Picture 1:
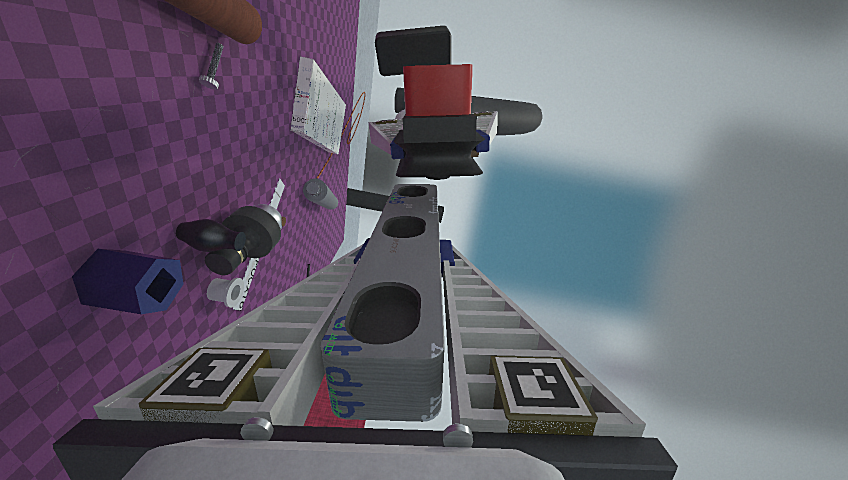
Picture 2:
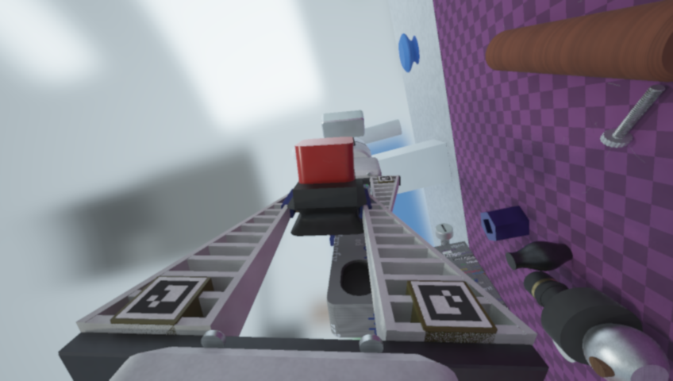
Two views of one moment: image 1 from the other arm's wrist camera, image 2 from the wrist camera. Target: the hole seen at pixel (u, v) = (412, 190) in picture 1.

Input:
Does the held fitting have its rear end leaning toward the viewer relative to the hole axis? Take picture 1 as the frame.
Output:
Yes
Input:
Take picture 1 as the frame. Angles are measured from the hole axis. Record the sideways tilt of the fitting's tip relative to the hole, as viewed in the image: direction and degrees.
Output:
Right, 2°
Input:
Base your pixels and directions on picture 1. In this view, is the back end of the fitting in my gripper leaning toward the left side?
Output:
Yes
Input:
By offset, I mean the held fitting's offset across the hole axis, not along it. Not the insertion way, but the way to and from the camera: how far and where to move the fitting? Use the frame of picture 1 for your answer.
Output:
31 mm farther from the camera
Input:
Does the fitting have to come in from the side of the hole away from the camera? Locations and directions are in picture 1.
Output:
No
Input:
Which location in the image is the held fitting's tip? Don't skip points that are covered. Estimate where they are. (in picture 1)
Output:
(437,174)
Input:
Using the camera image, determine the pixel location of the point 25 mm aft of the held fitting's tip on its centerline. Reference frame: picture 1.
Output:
(437,129)
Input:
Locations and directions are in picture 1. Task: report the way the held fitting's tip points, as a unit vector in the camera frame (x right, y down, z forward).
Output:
[0.03, 0.89, 0.45]
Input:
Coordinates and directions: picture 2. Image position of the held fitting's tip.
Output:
(331,223)
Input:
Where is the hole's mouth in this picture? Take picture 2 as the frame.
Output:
(359,276)
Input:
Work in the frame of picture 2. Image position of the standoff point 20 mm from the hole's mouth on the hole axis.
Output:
(356,246)
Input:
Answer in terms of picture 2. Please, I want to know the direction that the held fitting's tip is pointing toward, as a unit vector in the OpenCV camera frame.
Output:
[0.06, 0.95, 0.32]
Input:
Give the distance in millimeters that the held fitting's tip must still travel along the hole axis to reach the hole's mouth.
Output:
18 mm
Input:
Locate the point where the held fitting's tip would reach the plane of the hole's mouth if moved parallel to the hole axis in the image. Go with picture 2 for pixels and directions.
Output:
(334,246)
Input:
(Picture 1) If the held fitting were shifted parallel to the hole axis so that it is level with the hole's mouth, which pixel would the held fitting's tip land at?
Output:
(436,204)
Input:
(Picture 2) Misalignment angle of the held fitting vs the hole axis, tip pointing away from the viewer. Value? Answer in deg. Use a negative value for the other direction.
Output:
-2
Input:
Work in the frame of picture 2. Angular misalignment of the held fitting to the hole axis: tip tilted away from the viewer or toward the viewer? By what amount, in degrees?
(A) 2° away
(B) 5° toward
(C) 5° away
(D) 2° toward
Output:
D
